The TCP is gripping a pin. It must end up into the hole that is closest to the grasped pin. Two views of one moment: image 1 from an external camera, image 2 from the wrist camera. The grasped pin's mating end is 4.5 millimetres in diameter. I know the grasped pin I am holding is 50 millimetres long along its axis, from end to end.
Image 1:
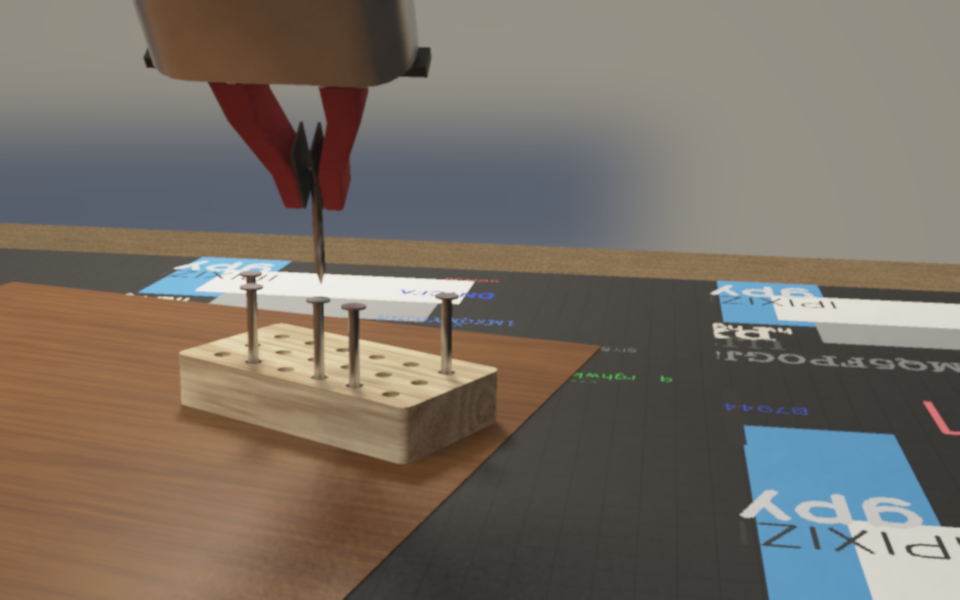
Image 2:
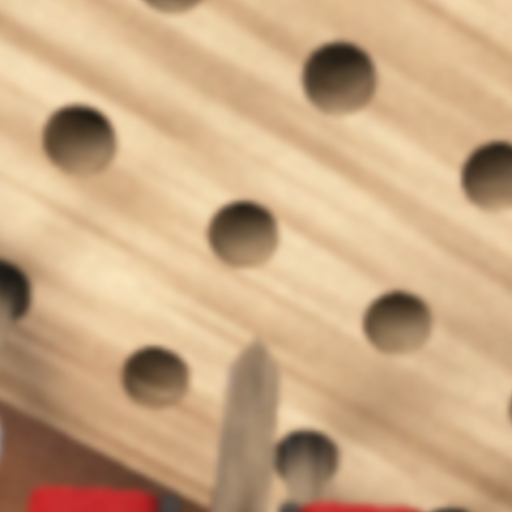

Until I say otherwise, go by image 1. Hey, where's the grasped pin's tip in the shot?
[321, 284]
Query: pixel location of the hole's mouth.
[315, 359]
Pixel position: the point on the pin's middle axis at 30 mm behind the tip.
[317, 215]
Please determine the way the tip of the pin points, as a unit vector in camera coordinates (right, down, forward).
[0.01, 0.96, 0.28]
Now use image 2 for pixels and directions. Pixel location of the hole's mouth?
[243, 235]
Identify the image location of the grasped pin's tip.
[257, 338]
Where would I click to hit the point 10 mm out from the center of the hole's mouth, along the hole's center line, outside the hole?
[240, 272]
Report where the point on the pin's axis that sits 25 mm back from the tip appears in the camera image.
[241, 491]
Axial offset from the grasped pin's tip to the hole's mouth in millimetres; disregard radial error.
32.3 mm
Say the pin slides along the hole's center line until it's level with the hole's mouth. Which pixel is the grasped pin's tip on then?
[265, 205]
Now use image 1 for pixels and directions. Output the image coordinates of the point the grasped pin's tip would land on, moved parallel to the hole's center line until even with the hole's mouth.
[322, 357]
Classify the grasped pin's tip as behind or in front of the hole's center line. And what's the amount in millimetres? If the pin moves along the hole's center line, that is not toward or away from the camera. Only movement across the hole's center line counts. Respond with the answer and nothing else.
behind, 2.6 mm
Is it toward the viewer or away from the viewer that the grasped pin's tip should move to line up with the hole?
toward
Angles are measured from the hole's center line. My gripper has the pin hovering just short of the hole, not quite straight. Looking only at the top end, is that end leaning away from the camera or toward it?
Toward the camera.
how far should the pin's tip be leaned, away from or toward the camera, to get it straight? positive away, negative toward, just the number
-3°
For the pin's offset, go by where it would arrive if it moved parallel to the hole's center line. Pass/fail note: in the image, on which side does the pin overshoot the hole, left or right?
Right
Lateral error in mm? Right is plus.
2.8 mm
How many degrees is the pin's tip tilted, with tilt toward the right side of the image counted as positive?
2°
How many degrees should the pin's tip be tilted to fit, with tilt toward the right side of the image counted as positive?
-2°
